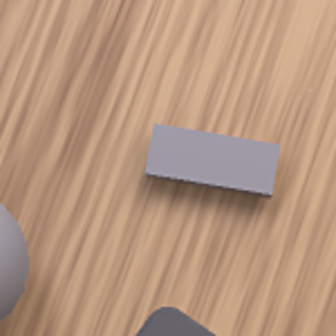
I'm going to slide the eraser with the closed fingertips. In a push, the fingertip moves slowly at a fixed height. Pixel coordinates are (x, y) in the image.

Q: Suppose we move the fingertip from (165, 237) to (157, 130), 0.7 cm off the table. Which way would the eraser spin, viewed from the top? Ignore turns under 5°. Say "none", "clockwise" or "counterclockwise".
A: clockwise

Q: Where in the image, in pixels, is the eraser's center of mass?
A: (212, 161)

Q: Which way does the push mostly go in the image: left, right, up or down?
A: up
